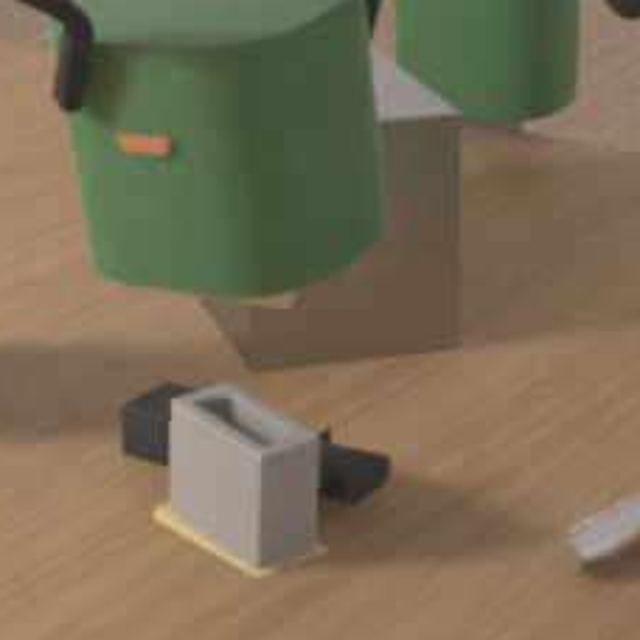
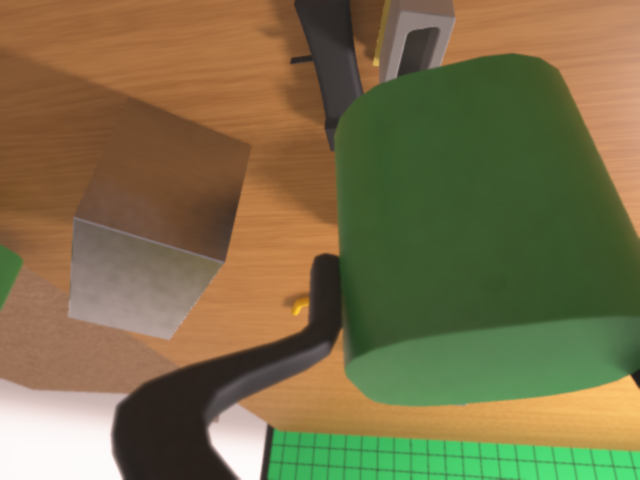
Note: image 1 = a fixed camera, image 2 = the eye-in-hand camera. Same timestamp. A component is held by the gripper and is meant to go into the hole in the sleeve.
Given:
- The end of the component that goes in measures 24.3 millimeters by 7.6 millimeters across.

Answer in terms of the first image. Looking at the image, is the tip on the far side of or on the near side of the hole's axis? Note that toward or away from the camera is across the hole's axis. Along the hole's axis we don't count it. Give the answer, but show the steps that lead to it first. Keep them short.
The first image: tip at (247, 295), hole at (244, 418)
The second image: tip at (438, 122), hole at (413, 66)
Let g be the gap along the axis, d the offset away from the first image's camera, and s the offset to the right in the first image
s ≈ 0.0 mm
In the first image it looks 24.9 mm out along the axis: 0.89 g + 0.45 d = 24.9
In the second image it looks 5.3 mm across the axis (right is positive): -0.83 d - 0.56 s = 5.3
Solving: g = 31.2 mm, d = -6.4 mm
=> Near side
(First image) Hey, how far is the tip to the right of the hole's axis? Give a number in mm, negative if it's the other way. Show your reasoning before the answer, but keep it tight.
Tip at (247, 295), hole at (244, 418)
Gap along the axis ≈ 31.0 mm
Pushed straight in, it lands at (243, 431)
Its miss has a component of 0.2 px left
Scale that way ≈ 4.77 px/mm
Offset = 0.2 / 4.77 = 0.0 mm
=> 0.0
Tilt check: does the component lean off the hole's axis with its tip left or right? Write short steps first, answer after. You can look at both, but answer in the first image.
Tip at (247, 295)
50 mm back along its center line: (214, 65)
If it were straight, that would be at (254, 62)
The difference has a component of 40.1 px left
At about 5.08 px/mm, that's 40.1 / 5.08 = 7.9 mm
Its back end leans asin(7.9 / 50) = 9° that way, so its tip points right
=> Right
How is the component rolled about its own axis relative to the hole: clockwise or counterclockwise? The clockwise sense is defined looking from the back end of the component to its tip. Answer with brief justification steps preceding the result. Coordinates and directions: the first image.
Across its tip, its midline runs from (201, 289) to (294, 302)
Matched to the hole, that would run from (214, 282) to (282, 309)
So it's rolled about 20° counterclockwise
=> Counterclockwise
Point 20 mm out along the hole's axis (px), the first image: (246, 331)
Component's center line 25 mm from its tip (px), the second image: (457, 203)
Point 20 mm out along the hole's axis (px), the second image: (416, 108)
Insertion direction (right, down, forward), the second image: [0.08, -0.81, 0.58]
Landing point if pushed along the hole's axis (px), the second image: (431, 53)
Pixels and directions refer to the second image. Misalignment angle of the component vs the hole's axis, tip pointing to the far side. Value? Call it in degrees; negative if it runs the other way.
-8
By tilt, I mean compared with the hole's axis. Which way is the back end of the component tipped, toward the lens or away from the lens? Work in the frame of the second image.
Away from the lens
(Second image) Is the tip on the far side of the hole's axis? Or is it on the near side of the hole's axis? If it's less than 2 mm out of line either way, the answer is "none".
Near side
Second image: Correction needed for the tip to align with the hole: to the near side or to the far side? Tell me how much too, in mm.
3.4 mm to the far side
